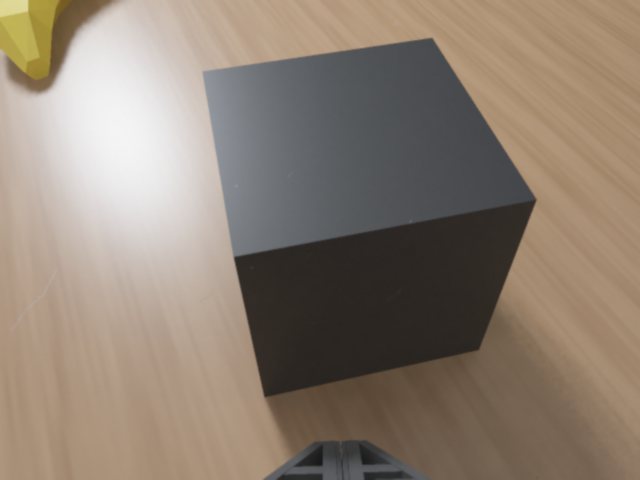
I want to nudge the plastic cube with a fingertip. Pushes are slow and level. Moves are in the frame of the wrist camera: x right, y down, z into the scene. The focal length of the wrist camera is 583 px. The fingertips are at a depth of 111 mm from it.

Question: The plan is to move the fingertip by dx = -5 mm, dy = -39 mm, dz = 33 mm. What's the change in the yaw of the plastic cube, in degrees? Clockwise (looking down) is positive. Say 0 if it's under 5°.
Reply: 16
